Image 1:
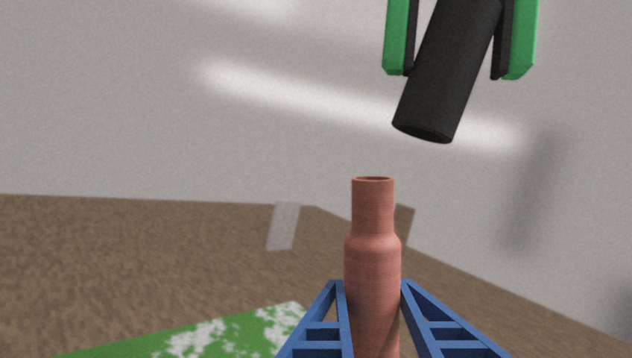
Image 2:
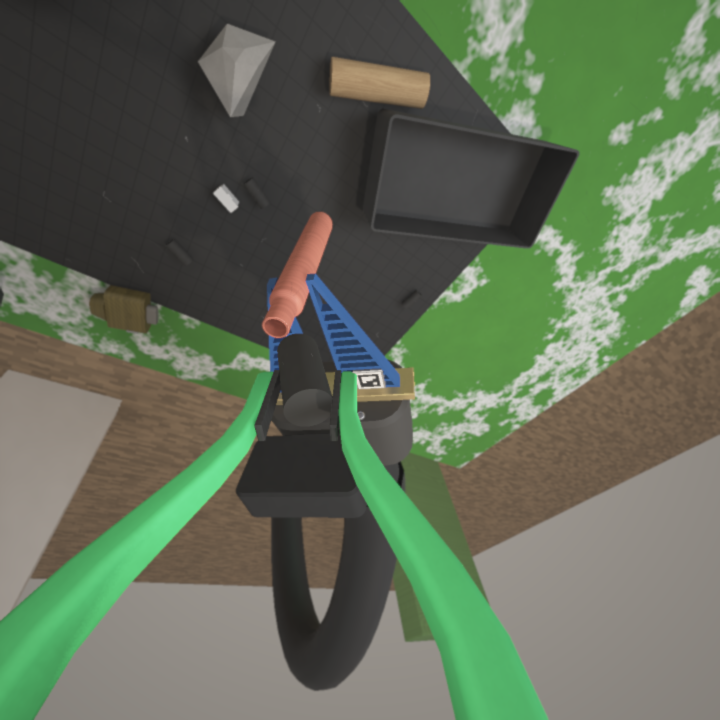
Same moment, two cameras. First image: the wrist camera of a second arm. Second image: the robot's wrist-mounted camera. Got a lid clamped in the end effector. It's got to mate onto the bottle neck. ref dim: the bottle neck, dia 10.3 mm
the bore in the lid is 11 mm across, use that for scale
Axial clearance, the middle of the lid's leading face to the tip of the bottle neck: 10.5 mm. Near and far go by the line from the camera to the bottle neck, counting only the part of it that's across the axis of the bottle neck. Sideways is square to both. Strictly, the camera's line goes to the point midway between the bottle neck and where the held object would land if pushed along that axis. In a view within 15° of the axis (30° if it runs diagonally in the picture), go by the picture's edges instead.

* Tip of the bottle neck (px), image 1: (372, 178)
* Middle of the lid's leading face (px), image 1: (420, 133)
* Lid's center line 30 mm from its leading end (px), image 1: (467, 9)
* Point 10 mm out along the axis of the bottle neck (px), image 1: (373, 136)
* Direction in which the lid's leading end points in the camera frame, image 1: [-0.35, 0.94, 0.03]
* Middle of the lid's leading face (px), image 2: (297, 350)
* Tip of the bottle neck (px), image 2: (275, 328)
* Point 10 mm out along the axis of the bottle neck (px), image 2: (268, 345)
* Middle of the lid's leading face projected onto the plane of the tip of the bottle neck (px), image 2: (303, 331)
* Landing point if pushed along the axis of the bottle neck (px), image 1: (419, 179)
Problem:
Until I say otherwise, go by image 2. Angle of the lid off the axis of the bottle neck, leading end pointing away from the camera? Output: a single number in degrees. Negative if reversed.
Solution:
16
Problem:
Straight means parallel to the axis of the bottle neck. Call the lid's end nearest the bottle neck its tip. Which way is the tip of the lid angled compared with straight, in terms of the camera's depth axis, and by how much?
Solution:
Away from the camera, 16°
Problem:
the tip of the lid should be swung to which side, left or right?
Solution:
right
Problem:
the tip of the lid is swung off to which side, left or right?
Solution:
left
